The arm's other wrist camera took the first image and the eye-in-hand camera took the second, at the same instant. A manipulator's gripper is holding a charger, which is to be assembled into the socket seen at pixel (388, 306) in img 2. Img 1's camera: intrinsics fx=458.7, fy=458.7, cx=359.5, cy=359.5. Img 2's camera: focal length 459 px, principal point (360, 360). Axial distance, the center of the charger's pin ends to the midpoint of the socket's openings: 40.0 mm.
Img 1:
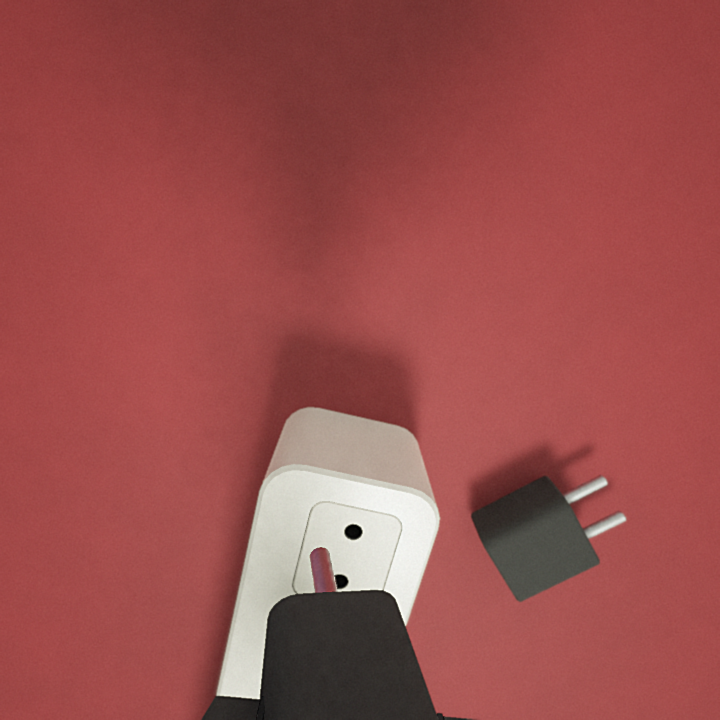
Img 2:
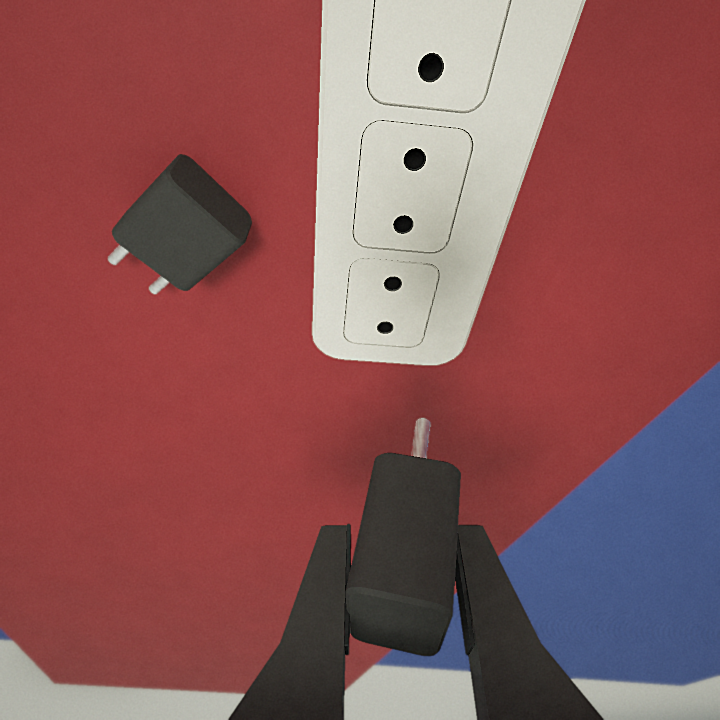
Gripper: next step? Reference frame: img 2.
Swing the charger's tail end 11° right and 3° farther from the camera, pivoting on its tip. Turn it 6° clockwise, as seen from its tail end. Shift the charger 6.4 mm left and 23.1 mm closer to the camera. Then slide it straight in.
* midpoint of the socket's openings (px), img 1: (346, 557)
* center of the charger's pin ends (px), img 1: (314, 589)
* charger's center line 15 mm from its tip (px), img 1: (323, 650)
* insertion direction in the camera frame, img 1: [-0.01, -0.26, 0.97]
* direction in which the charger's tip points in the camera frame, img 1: [-0.21, -0.30, 0.93]
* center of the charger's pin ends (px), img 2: (420, 440)
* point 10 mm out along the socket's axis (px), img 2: (390, 325)
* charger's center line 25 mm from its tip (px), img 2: (410, 512)
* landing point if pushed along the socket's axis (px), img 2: (411, 353)
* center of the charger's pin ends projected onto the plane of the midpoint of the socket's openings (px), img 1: (325, 492)
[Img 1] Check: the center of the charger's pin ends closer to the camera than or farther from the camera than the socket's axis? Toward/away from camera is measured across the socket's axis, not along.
closer
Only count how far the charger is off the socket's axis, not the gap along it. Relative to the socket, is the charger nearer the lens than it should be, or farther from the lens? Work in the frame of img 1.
Nearer
